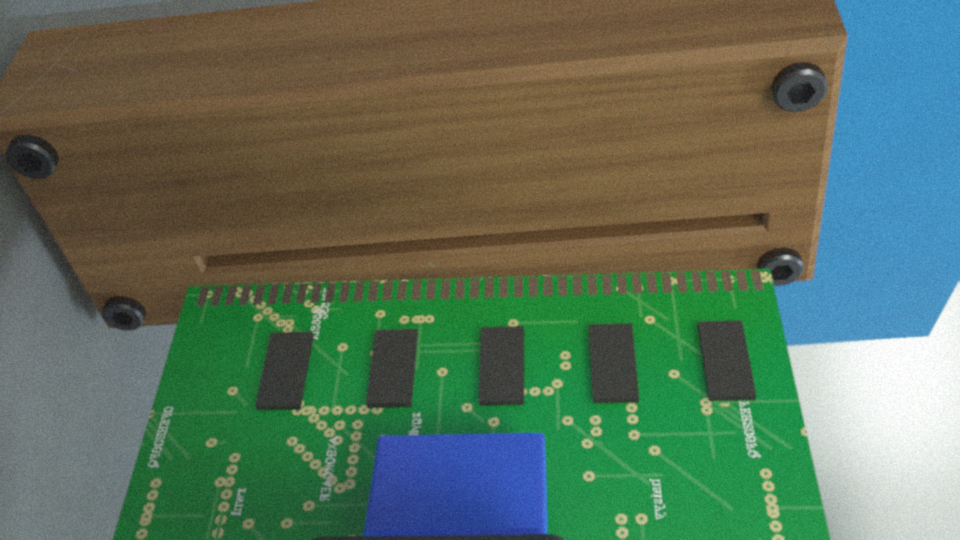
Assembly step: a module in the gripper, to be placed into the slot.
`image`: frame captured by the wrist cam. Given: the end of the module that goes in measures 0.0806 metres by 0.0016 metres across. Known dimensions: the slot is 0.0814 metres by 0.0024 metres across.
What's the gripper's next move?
Turn the module 4° counterclockwise, as seen from its tail end. Then slide it straight in.
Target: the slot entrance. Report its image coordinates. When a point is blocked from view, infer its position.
(474, 244)
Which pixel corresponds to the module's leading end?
(473, 280)
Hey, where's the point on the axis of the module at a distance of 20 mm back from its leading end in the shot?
(468, 397)
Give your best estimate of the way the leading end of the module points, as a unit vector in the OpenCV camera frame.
[0.03, -0.73, 0.68]
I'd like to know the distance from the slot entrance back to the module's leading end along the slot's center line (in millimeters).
7.1 mm
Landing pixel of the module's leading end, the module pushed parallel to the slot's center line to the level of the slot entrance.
(475, 244)
